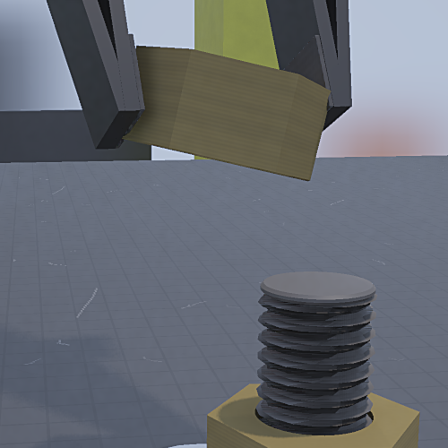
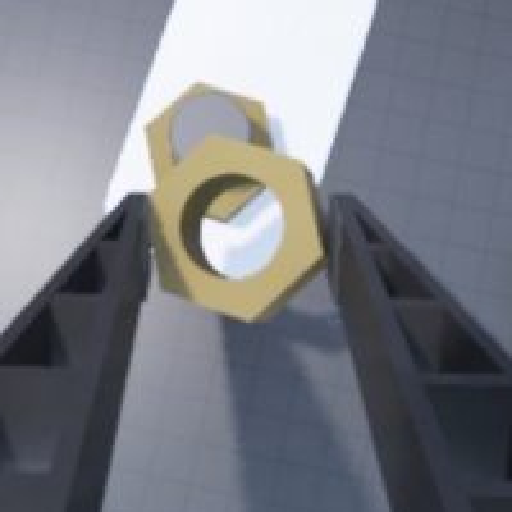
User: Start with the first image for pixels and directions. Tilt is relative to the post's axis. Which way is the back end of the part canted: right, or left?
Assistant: It's canted right.

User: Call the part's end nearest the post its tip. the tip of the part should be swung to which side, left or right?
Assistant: right

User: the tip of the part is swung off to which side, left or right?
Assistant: left

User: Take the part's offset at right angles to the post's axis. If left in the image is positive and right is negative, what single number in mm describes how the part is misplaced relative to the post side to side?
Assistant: +18.6 mm

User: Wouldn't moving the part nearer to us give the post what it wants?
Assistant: Yes

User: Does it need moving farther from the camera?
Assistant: No.

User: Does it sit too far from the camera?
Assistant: Yes.

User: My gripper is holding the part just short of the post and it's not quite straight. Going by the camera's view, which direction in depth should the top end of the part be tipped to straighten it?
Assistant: Toward the camera
